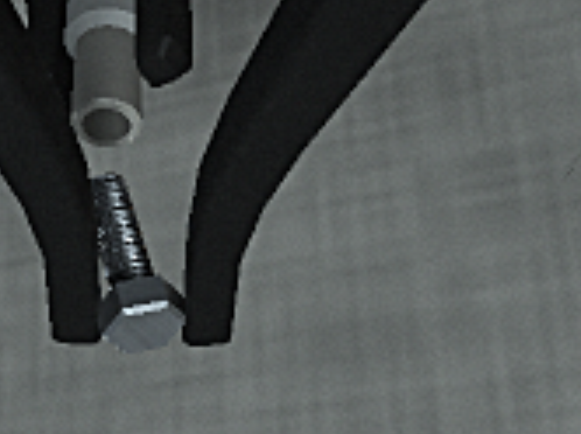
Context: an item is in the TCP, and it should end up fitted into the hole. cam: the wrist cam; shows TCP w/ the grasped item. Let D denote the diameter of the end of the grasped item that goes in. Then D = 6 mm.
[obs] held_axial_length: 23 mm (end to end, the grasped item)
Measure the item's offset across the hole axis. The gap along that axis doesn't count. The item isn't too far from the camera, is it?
Yes, it is.
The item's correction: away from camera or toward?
Toward the camera.
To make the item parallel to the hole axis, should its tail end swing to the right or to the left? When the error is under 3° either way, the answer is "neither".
Left
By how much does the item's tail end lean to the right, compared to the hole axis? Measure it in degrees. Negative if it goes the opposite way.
14
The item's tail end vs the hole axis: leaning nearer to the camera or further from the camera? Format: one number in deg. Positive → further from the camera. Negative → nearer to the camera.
-2
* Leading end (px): (104, 187)
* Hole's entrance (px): (106, 125)
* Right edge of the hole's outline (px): (131, 126)
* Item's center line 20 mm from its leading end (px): (139, 309)
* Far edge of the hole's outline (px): (105, 142)
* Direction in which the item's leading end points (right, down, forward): [-0.24, -0.78, 0.57]
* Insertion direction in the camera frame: [0.00, -0.82, 0.57]
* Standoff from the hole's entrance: 9.3 mm
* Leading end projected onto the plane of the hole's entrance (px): (106, 134)
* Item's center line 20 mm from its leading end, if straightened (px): (99, 315)
